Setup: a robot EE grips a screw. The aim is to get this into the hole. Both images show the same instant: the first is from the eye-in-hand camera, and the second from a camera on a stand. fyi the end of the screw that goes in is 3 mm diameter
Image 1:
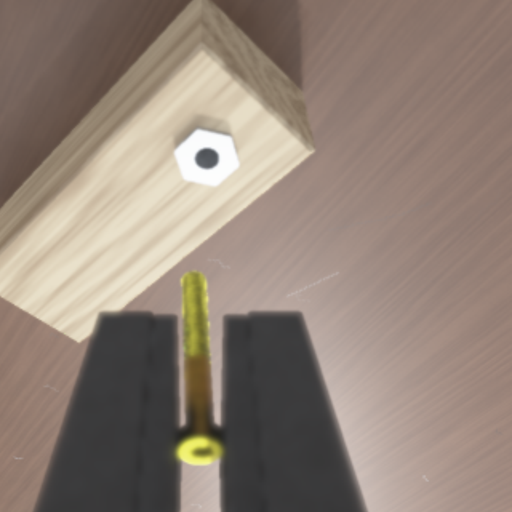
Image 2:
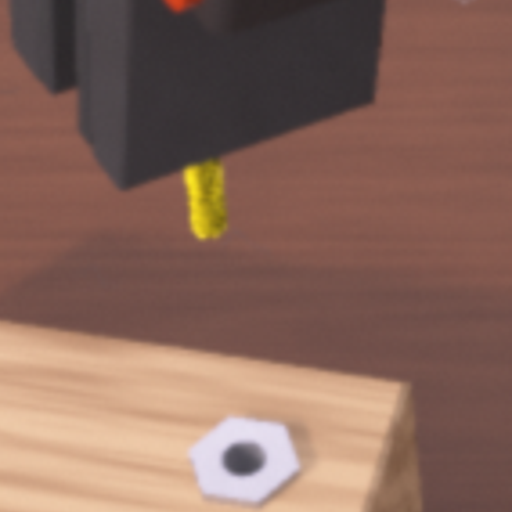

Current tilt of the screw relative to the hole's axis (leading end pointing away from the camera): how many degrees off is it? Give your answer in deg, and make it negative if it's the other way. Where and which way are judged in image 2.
+2
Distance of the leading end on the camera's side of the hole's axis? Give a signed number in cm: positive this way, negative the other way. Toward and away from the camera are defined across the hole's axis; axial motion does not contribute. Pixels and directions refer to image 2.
-0.20
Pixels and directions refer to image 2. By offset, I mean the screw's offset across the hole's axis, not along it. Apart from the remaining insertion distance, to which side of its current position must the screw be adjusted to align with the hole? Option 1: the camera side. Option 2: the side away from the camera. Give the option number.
1
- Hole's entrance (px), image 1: [207, 158]
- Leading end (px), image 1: [193, 279]
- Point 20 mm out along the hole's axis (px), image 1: [208, 240]
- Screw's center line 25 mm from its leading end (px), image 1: [201, 449]
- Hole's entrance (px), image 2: [243, 458]
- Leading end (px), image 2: [209, 225]
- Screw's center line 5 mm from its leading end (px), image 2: [205, 185]
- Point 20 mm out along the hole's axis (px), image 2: [222, 311]
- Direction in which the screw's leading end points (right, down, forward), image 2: [0.02, 0.63, 0.78]
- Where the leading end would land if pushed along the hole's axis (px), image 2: [241, 441]
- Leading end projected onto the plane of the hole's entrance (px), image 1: [195, 154]
